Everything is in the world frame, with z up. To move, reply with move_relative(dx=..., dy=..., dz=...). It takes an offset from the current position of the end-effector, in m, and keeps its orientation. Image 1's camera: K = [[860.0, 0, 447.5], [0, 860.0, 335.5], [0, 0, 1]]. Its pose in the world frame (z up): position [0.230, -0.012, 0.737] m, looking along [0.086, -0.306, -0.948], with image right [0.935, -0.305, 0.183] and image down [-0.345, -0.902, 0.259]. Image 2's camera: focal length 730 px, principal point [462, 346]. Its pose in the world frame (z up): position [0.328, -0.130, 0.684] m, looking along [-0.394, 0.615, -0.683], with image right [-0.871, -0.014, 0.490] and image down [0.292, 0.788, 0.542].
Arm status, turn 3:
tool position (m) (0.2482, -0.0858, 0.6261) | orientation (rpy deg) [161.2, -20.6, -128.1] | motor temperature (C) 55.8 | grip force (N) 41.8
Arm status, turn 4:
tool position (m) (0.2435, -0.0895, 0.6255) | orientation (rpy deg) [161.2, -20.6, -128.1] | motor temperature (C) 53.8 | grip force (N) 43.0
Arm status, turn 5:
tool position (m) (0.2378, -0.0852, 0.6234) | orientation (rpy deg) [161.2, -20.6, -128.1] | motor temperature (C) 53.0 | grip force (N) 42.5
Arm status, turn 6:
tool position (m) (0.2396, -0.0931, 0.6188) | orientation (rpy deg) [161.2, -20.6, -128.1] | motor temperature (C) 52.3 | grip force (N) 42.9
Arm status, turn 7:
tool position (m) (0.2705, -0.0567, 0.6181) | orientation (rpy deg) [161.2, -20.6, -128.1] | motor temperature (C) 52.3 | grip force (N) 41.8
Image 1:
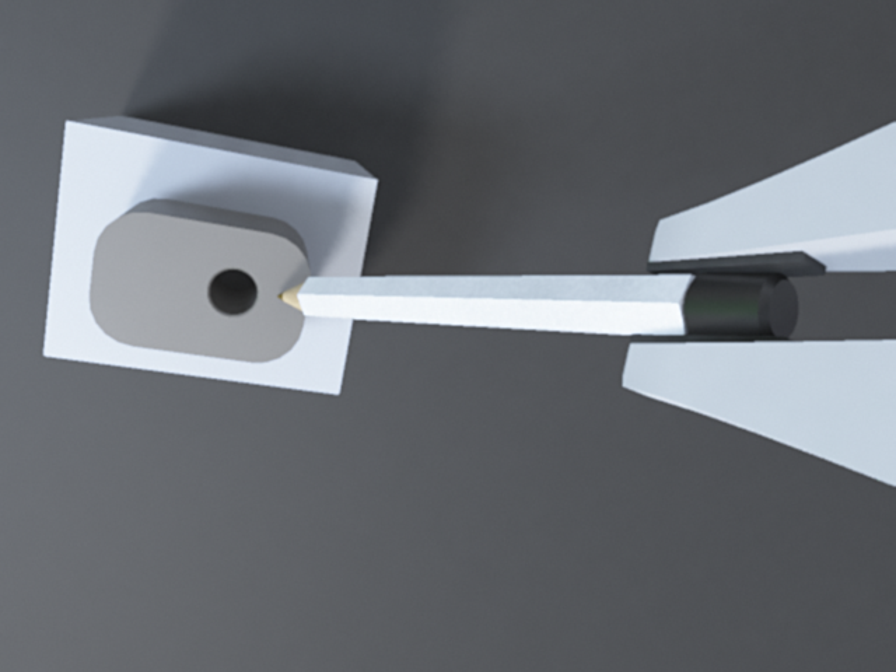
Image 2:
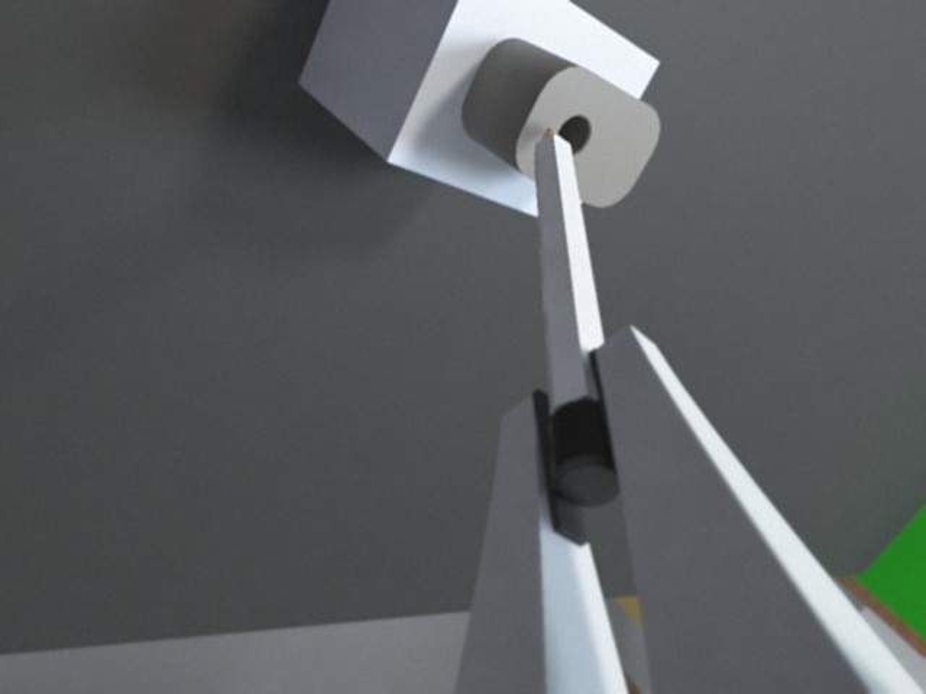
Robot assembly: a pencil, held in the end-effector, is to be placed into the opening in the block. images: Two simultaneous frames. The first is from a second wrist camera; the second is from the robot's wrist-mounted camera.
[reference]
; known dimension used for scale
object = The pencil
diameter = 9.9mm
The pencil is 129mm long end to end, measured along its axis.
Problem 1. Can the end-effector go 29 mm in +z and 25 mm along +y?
move_relative(dx=0.0000, dy=0.0250, dz=0.0290)
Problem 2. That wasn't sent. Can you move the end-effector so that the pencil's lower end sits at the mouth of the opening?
move_relative(dx=-0.0099, dy=0.0044, dz=-0.0015)
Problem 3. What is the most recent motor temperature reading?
52.3 C
